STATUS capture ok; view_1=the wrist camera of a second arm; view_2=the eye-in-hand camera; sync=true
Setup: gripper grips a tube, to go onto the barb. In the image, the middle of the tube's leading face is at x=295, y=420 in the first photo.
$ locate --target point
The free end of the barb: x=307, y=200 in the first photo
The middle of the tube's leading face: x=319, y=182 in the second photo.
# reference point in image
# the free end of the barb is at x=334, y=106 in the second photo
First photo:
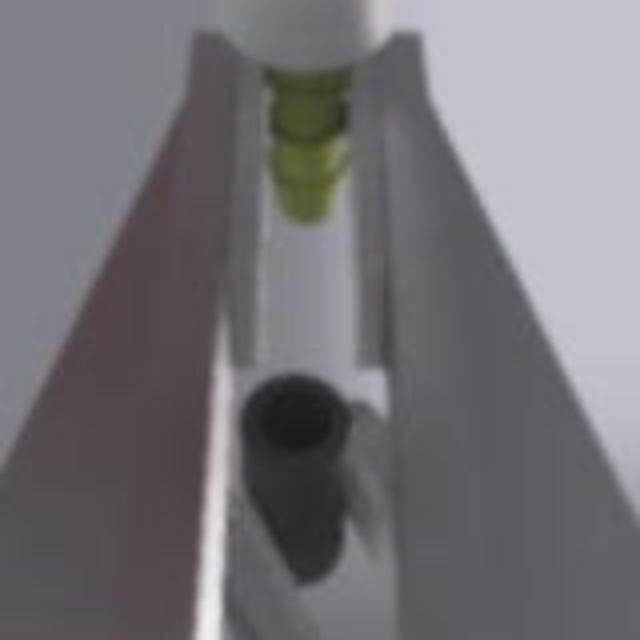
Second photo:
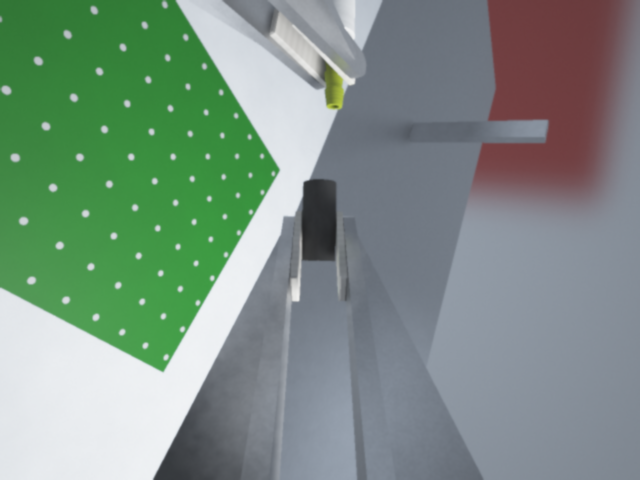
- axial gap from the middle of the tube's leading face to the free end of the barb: 29 mm
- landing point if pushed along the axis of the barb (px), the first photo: x=293, y=259
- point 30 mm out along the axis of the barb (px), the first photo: x=307, y=369
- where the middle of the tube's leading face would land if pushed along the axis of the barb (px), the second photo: x=320, y=101
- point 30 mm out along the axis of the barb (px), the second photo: x=333, y=187
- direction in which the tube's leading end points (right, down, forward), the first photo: [0.01, -0.65, -0.76]
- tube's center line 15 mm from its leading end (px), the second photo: x=319, y=224
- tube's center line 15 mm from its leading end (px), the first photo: x=294, y=488

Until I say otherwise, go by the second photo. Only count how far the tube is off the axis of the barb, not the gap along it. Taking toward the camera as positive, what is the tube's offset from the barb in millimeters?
5 mm
